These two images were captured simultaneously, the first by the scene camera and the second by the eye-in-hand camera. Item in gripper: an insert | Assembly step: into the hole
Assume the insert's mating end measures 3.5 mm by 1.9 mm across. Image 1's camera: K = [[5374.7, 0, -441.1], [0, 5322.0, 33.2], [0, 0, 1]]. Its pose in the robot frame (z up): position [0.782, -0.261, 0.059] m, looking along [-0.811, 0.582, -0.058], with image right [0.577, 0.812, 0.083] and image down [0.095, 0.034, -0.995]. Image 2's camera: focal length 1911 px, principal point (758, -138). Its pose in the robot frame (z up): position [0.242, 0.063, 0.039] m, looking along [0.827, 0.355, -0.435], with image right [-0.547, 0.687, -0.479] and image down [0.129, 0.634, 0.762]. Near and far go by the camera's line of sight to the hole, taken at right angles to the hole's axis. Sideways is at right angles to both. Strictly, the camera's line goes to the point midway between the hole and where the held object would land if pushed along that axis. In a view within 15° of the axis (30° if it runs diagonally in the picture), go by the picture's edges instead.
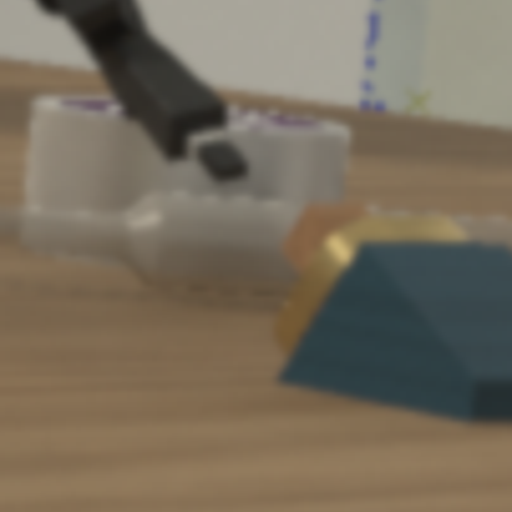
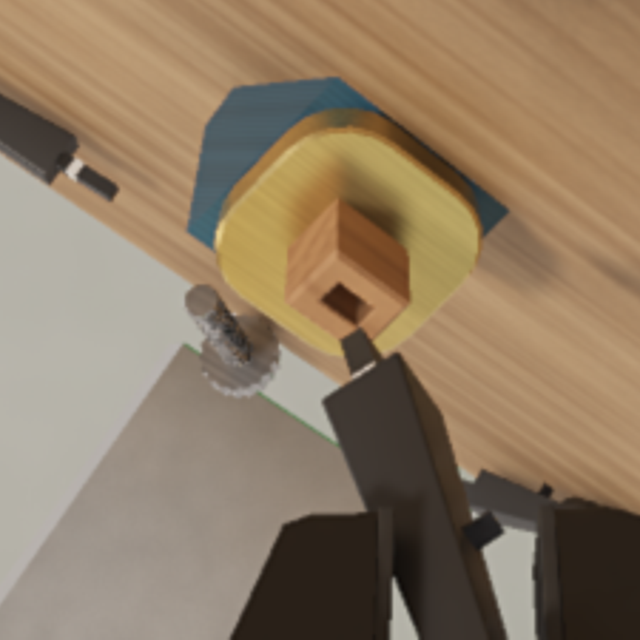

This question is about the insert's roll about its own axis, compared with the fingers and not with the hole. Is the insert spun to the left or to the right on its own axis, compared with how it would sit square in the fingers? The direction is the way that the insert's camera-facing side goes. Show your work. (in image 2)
Across its tip, its midline runs from (350, 356) to (373, 341)
Square in the fingers, that would run from (348, 350) to (374, 347)
So it's rolled about 32° to the left
Answer: left
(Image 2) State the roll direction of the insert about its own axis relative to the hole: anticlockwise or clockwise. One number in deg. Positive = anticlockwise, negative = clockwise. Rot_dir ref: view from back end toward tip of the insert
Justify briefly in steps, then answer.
Across its tip, its midline runs from (350, 356) to (373, 341)
Matched to the hole, that would run from (353, 358) to (370, 339)
So it's rolled about 19° clockwise
Answer: -19
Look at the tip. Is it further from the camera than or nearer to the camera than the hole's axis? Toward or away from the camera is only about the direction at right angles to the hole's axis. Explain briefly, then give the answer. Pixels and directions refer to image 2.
Image 2: tip at (361, 348), hole at (347, 305)
Image 1: tip at (233, 173), hole at (319, 223)
Let g be the gap along the axis, d the offset away from image 2's camera, and s the offset to the right in image 2
s ≈ 1.1 mm
In image 2 it looks 3.1 mm out along the axis: 0.52 g + 0.86 d - 0.01 s = 3.1
In image 1 it looks 9.5 mm out along the axis: 0.83 g - 0.07 d - 0.55 s = 9.5
Solving: g = 11.9 mm, d = -3.6 mm
Answer: nearer
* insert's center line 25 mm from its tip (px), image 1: (122, 48)
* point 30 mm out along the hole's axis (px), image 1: (168, 38)
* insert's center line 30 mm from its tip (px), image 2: (455, 616)
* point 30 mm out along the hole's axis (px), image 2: (343, 553)
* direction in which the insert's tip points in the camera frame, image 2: [-0.37, -0.30, 0.88]
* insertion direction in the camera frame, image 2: [-0.19, -0.31, 0.93]
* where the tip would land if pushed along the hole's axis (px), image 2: (362, 265)
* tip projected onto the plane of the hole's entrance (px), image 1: (294, 248)
